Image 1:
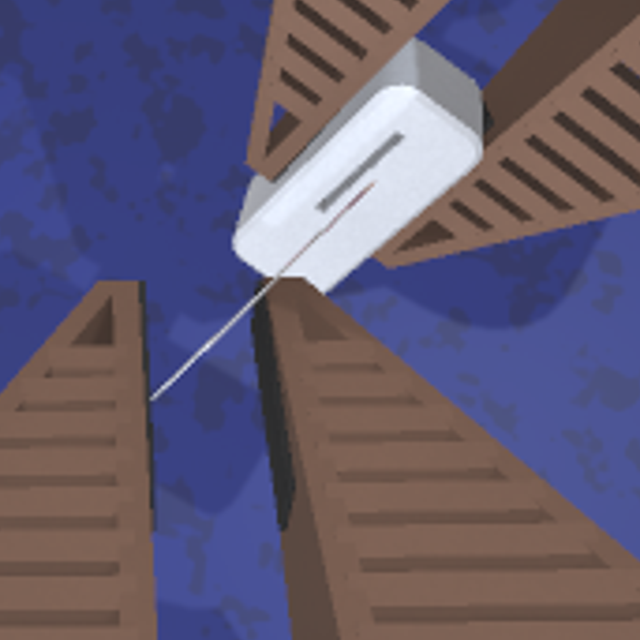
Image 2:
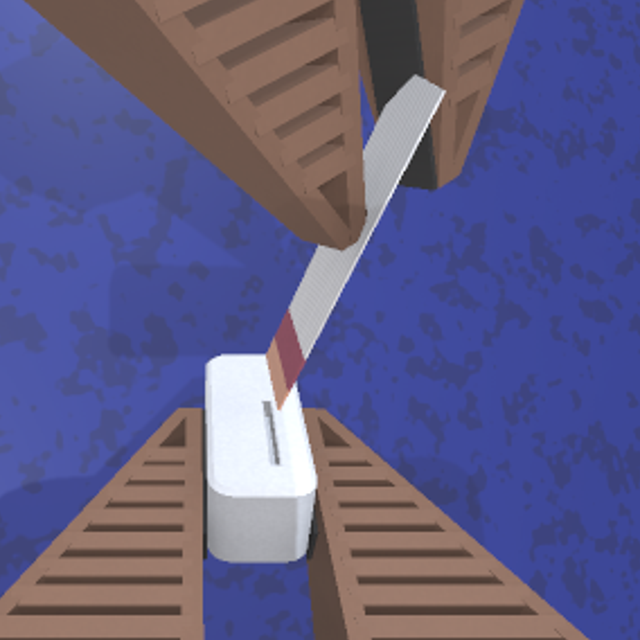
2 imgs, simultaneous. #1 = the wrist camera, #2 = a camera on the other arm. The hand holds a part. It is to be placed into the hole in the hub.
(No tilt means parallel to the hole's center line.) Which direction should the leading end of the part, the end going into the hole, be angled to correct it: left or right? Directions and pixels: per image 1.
left

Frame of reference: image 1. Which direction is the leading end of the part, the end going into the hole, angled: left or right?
right

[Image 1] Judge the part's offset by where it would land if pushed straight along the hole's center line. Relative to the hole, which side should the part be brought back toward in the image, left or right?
Right

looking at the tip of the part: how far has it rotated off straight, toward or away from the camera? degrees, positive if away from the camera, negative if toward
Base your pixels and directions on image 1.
+10°

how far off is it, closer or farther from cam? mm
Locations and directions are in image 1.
farther, 3.0 mm
